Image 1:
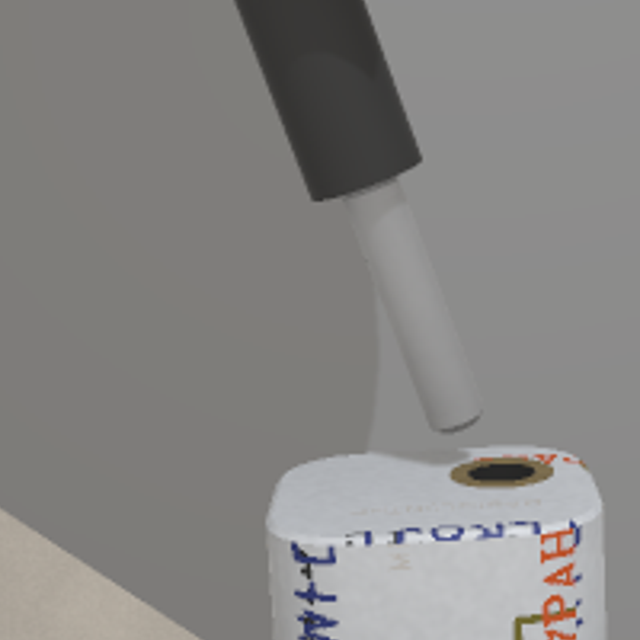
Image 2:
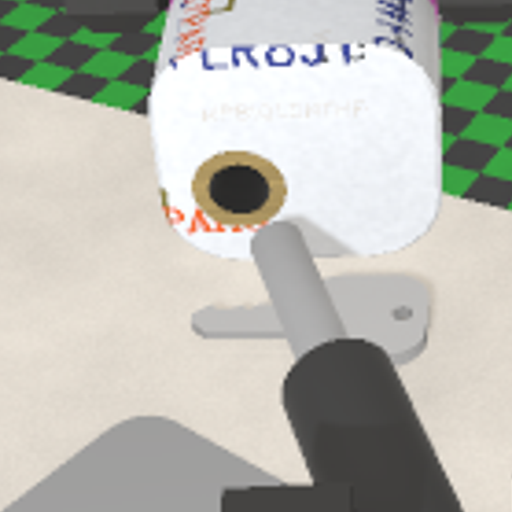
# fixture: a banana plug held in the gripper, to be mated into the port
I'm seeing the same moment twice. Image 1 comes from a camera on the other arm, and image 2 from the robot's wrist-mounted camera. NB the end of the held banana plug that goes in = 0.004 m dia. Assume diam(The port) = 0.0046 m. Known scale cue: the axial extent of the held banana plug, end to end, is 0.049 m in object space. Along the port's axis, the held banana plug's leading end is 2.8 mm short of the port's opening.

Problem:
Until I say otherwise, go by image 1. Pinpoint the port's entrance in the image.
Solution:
(501, 472)
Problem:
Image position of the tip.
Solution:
(459, 424)
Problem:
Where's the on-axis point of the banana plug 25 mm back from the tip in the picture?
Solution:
(329, 79)
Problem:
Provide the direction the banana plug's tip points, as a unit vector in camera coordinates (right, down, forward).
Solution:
[0.34, 0.91, 0.22]
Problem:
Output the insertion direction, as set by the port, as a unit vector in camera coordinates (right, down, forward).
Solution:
[0.04, 0.98, 0.19]
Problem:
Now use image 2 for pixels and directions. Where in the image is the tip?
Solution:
(274, 238)
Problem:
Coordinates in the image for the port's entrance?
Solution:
(239, 189)
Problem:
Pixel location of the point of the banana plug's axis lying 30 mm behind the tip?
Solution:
(389, 503)
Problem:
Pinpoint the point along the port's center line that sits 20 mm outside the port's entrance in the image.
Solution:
(215, 366)
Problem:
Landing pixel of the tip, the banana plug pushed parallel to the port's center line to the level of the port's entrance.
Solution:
(276, 216)
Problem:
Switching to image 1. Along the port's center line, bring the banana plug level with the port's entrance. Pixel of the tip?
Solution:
(461, 464)
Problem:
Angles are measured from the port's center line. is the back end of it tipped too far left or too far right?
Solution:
left
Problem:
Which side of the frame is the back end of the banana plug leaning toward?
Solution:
Left
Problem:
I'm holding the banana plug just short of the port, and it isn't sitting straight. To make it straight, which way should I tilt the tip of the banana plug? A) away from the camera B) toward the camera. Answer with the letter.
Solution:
B
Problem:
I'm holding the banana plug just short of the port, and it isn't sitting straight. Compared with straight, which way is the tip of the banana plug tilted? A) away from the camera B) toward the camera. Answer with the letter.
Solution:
A
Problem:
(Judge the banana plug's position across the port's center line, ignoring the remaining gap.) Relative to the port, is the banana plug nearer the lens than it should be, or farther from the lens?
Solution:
Farther
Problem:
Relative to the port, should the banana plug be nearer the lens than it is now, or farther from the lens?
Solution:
Nearer
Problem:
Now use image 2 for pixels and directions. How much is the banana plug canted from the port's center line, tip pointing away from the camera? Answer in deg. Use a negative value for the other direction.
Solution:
5.0
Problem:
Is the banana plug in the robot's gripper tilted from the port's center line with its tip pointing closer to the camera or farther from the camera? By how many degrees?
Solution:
farther, 5.0°
